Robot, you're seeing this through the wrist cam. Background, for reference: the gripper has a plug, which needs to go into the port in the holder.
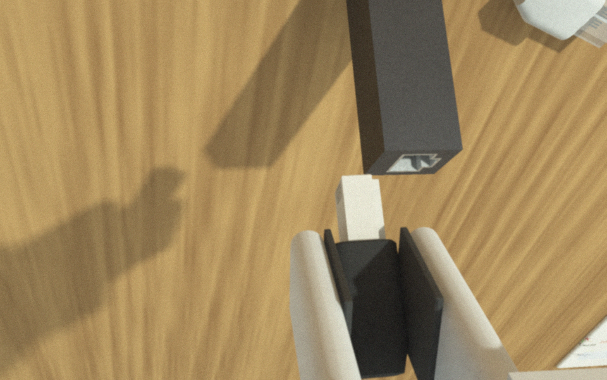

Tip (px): [352, 183]
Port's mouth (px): [411, 163]
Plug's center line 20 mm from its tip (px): [362, 270]
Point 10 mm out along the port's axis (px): [415, 203]
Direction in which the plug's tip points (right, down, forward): [-0.08, -0.95, 0.31]
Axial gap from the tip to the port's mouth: 6.6 mm
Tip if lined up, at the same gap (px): [414, 189]
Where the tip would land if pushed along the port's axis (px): [349, 155]
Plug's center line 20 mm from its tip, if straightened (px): [360, 271]
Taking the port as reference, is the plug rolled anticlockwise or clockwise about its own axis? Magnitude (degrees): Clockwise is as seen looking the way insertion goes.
4° anticlockwise
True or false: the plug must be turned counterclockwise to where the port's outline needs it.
False
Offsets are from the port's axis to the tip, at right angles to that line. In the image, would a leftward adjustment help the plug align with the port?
No
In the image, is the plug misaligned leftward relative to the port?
Yes
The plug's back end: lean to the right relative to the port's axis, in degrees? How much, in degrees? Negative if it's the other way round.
+1
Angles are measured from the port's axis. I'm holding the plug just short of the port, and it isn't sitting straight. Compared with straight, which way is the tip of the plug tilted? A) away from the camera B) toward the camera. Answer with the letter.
A
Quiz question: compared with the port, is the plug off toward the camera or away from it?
Toward it
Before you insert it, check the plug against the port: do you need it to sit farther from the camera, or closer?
Farther
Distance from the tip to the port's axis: 18.2 mm
